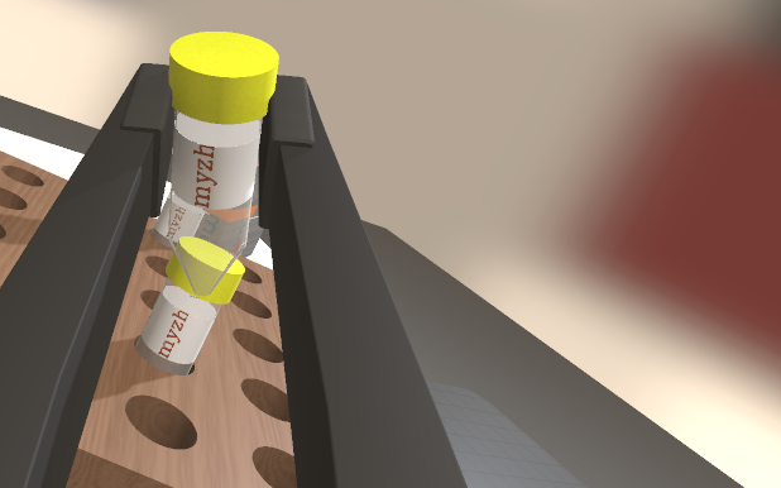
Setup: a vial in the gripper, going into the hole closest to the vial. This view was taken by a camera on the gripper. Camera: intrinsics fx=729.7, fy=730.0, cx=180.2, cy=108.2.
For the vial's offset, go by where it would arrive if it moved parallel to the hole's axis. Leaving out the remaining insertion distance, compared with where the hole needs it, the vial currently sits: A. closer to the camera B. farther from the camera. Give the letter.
A

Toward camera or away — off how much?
7.6 mm toward the camera.

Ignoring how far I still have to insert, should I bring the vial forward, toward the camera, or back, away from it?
I should bring it back.

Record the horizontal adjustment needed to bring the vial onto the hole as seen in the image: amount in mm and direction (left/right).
4.5 mm right

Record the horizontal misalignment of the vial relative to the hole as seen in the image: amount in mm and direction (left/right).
4.5 mm left

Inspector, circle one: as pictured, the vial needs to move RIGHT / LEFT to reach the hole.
Right

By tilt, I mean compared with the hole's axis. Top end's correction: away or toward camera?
away

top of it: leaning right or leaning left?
left

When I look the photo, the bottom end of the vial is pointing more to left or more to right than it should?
right
